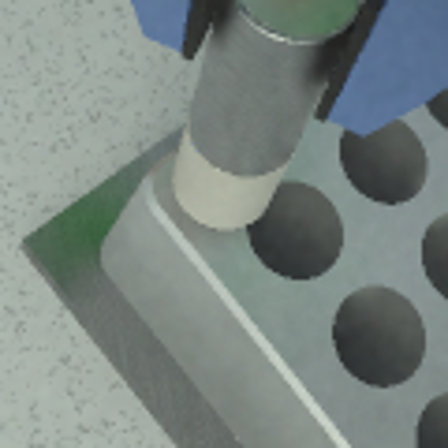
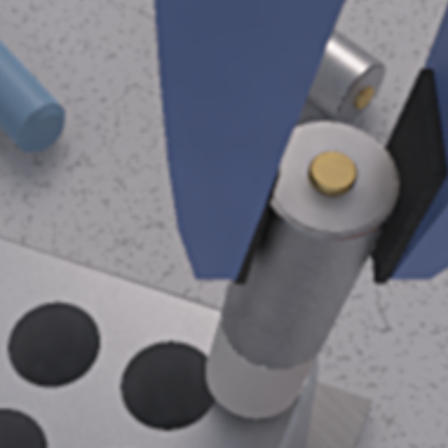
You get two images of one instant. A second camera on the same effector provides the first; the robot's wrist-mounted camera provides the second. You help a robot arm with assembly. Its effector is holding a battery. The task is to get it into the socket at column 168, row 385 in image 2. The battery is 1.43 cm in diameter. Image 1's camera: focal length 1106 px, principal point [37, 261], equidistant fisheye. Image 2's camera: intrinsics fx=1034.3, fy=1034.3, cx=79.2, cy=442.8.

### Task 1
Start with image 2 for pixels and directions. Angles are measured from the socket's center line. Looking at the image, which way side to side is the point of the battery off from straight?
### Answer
Left
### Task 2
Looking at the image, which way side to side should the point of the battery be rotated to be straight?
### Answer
Right
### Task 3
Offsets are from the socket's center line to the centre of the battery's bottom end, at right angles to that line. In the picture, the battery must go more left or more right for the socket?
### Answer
More left
